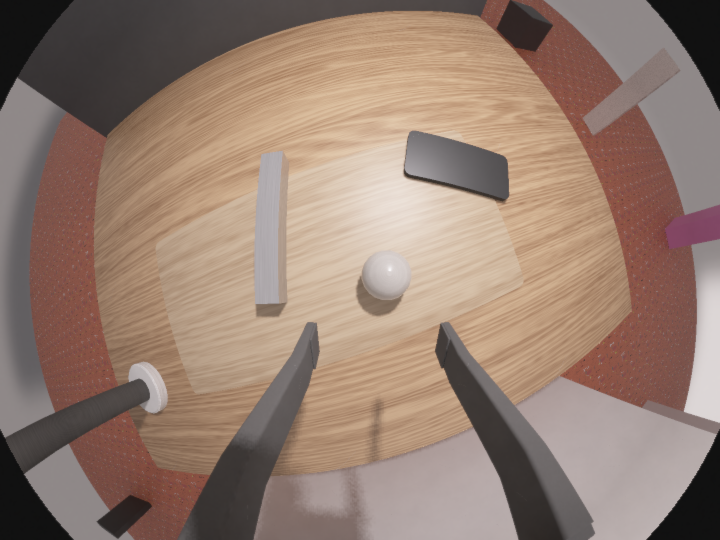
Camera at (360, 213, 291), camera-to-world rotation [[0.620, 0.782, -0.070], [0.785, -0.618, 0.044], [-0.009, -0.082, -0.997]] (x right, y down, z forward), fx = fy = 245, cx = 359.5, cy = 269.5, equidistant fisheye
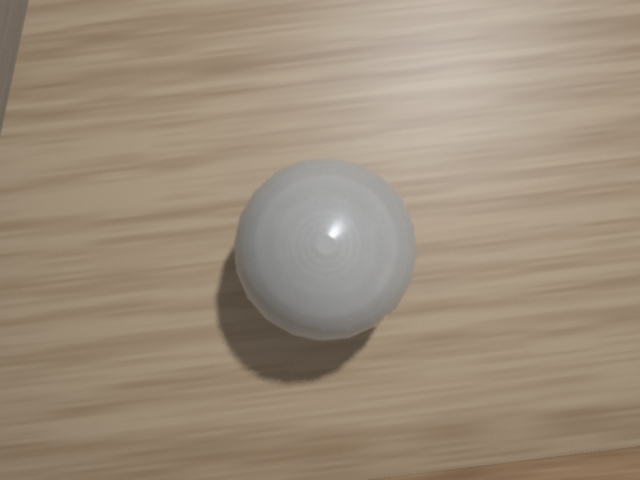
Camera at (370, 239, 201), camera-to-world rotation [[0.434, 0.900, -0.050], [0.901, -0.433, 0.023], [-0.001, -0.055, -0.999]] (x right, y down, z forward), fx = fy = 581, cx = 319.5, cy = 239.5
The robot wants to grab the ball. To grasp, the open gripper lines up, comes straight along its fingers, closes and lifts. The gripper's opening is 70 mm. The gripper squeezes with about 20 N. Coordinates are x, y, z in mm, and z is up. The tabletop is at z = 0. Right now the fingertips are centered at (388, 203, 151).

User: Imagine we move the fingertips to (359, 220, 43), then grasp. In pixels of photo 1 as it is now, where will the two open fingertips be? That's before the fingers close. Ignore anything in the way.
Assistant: (332, 283) and (401, 284)

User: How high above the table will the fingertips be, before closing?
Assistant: 43 mm

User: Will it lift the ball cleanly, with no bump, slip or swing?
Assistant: No
